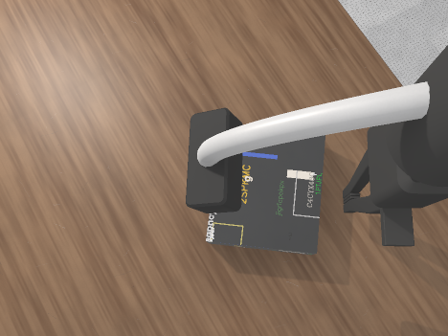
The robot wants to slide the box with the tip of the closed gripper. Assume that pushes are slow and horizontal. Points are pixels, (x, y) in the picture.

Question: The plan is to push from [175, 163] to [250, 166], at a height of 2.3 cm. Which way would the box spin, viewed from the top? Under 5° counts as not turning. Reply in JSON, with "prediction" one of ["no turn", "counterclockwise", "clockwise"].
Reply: {"prediction": "clockwise"}
